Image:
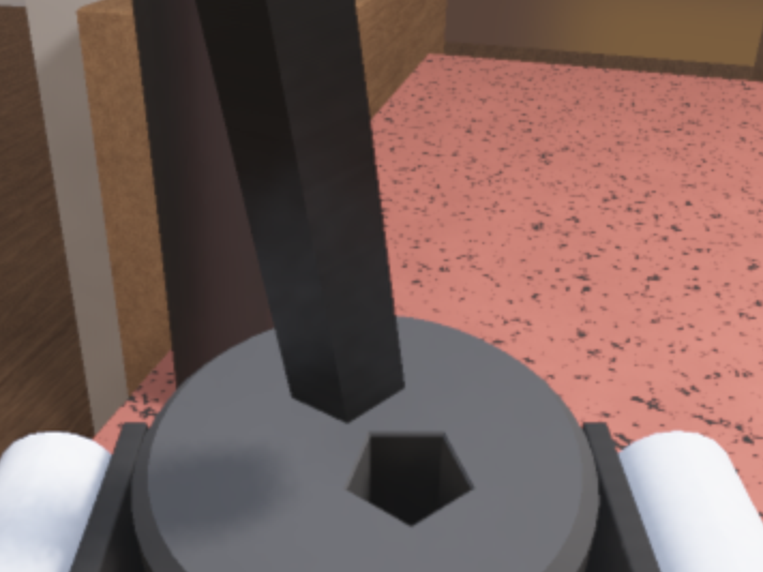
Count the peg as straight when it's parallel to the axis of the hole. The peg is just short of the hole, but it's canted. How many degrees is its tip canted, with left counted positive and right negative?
-7°
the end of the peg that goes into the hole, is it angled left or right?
right
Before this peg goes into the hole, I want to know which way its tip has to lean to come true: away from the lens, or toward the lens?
Toward the lens
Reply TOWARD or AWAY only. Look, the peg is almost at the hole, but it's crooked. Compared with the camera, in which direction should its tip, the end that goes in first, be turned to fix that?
TOWARD
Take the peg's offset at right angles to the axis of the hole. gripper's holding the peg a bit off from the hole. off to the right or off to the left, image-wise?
to the left
